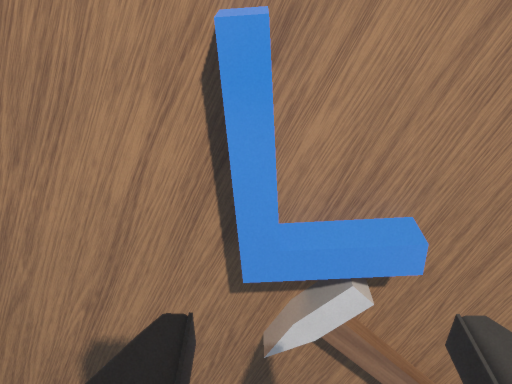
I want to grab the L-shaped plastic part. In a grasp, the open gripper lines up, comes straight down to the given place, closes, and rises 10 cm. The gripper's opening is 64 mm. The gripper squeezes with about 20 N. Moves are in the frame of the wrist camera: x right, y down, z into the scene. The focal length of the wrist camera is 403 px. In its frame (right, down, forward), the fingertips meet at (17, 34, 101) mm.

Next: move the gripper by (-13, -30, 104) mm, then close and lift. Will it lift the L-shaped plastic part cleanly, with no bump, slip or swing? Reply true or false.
true

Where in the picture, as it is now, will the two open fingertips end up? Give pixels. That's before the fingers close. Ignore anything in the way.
(200, 200) and (325, 201)

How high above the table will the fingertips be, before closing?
20 mm

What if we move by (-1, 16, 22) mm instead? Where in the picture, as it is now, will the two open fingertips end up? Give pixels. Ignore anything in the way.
(202, 356) and (411, 357)

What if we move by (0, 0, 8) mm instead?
(199, 317) and (434, 319)

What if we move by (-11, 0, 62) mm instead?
(190, 276) and (348, 277)

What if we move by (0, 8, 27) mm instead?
(207, 323) and (408, 324)

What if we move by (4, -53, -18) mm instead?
(201, 102) and (510, 103)
